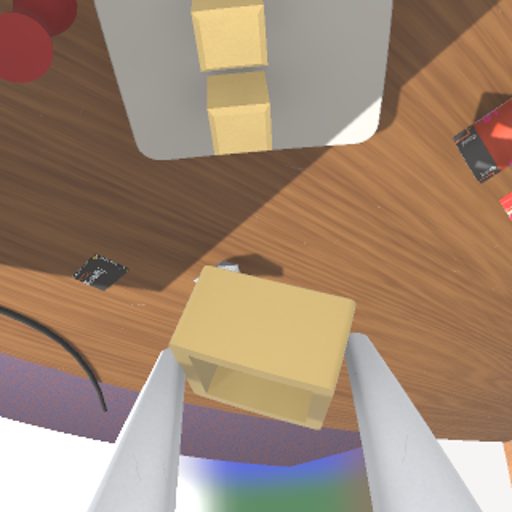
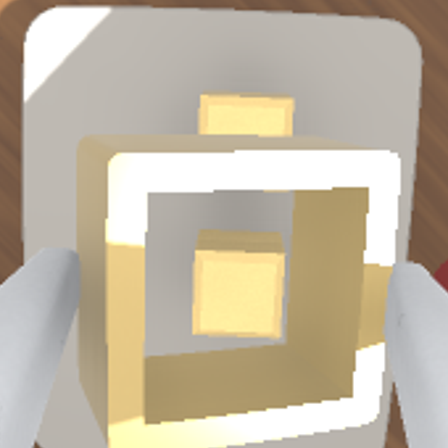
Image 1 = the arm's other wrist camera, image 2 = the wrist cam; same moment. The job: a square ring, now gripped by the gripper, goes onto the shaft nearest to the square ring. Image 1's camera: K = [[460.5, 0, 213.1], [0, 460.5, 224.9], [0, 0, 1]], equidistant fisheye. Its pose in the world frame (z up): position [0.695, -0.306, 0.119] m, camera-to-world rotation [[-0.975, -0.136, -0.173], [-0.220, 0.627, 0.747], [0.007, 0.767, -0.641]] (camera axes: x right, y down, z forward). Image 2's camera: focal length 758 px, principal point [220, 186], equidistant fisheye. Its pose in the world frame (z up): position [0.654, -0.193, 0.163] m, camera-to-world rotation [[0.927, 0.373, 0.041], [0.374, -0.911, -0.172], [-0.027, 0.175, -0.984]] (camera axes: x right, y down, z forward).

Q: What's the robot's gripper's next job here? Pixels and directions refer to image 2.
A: Swing the square ring's tail end 21 deg left, pivoting on its leading end. Shift the square ring 0.006 m right and 0.006 m up in the image. Then slide it straight on.
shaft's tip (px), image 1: [241, 133]
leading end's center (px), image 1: [278, 317]
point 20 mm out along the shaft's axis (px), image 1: [244, 173]
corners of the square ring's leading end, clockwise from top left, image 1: [202, 262], [357, 299], [339, 360], [220, 329]
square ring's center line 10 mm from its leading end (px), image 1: [265, 356]
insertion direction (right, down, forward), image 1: [-0.01, -0.77, 0.64]
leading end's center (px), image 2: [202, 261]
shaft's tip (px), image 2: [245, 144]
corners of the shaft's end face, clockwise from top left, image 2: [208, 105], [284, 108], [281, 183], [205, 180]
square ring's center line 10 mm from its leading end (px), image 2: [229, 282]
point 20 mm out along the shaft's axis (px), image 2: [245, 157]
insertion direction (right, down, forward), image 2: [0.03, -0.18, 0.98]
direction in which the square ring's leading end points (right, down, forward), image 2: [-0.34, -0.16, 0.93]
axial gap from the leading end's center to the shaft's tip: 0.074 m
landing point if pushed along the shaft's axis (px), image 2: [218, 171]
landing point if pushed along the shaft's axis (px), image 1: [256, 118]
